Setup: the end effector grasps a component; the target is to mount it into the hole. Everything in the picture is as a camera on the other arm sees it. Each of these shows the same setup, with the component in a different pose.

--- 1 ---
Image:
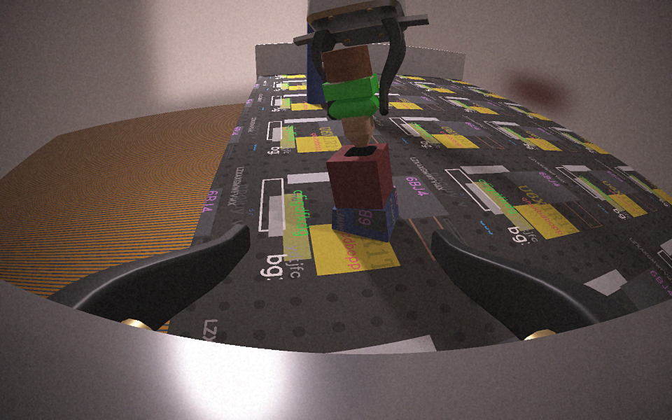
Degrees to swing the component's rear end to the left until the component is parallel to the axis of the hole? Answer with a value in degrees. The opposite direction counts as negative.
-1
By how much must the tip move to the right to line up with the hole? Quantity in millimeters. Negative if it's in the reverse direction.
-1.8
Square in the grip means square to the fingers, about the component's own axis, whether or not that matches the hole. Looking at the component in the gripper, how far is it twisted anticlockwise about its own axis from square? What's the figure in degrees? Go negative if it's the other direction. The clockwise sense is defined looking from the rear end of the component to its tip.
0
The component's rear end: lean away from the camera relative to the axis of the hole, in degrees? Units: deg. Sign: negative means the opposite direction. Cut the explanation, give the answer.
-2
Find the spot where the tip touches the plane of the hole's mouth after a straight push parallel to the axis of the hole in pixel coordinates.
[362, 148]

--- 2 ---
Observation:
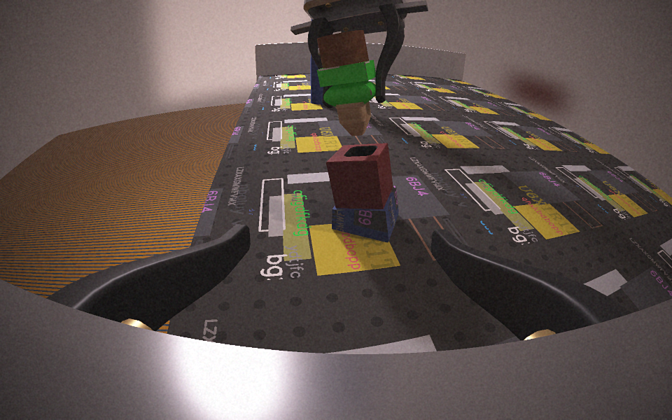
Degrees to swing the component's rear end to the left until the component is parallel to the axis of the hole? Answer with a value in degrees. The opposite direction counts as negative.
0
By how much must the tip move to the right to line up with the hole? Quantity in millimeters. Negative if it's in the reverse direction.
0.0
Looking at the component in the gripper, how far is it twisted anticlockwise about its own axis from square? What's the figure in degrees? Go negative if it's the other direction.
0
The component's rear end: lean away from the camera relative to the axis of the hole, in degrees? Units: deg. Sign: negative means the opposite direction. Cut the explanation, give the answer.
0
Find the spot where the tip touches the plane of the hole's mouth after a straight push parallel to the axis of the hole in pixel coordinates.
[361, 150]

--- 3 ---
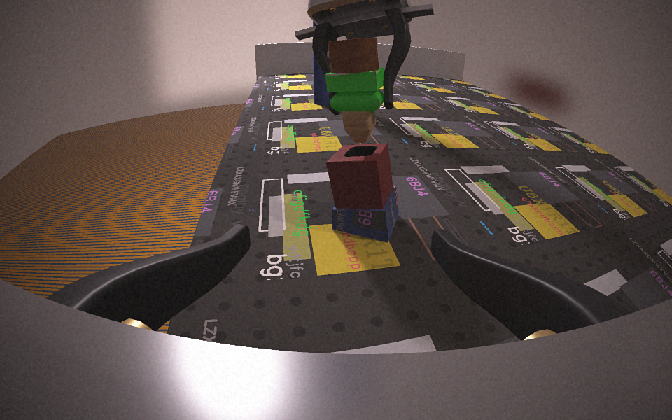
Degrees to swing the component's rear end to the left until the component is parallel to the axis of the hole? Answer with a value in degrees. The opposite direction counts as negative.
4
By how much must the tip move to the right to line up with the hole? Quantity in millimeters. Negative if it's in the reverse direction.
-1.7
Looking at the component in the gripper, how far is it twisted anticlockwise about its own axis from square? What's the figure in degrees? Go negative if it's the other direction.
0
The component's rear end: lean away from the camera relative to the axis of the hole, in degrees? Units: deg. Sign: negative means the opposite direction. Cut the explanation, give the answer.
-3
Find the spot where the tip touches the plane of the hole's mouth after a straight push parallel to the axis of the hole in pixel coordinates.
[363, 151]

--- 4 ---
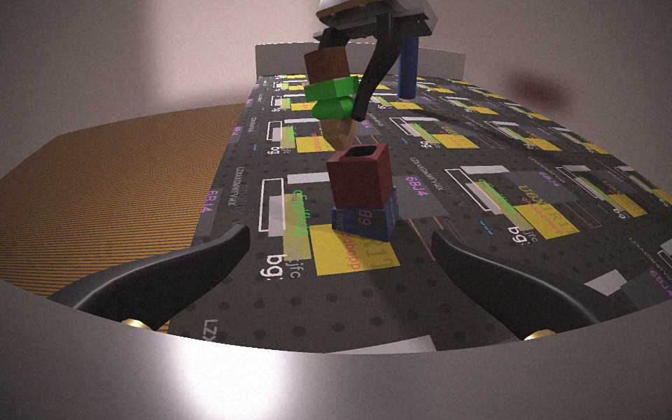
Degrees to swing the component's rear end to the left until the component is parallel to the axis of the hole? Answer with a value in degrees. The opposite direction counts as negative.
0
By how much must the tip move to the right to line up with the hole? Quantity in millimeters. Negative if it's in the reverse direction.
14.0
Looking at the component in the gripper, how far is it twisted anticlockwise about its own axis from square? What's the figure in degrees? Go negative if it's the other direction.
0
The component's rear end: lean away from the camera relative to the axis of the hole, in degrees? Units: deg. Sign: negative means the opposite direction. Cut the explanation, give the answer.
6
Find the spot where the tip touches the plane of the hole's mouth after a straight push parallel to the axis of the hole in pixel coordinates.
[344, 154]

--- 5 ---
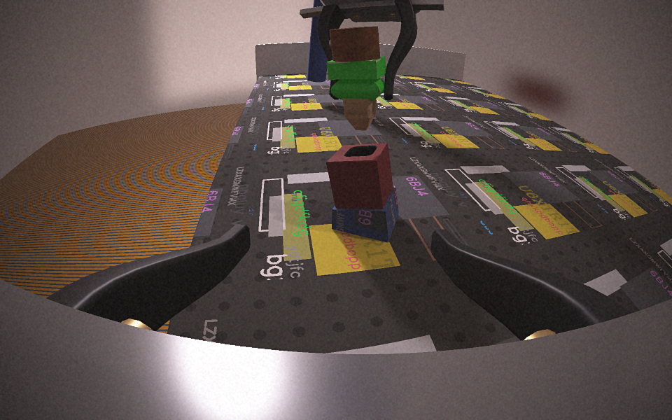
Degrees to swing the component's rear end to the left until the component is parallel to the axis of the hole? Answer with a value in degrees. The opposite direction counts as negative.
5
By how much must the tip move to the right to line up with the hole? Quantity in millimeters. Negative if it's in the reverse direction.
-3.8
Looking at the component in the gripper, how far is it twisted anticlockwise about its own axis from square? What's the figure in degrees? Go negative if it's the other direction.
-4
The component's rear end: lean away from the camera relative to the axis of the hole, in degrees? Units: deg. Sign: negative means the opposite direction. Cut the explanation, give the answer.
-6
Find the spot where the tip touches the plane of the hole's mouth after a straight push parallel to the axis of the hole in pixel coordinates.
[365, 149]

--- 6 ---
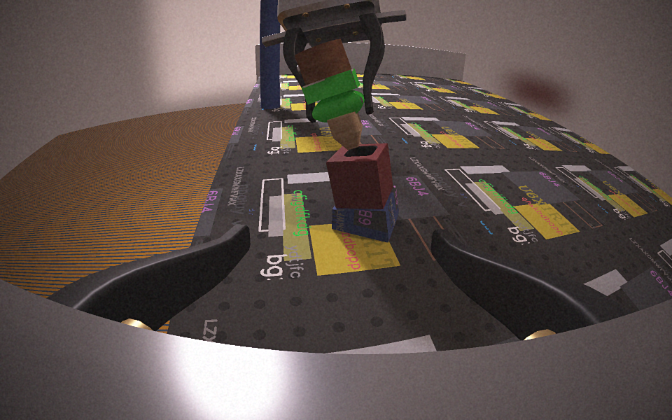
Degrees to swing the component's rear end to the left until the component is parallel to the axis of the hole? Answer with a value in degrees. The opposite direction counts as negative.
-9
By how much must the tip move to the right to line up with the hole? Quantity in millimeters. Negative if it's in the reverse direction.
5.3
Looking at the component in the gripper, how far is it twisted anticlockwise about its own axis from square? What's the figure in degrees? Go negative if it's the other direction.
0
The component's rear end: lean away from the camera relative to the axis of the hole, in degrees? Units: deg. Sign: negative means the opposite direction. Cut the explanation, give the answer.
3
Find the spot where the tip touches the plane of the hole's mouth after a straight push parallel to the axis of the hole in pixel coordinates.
[355, 156]
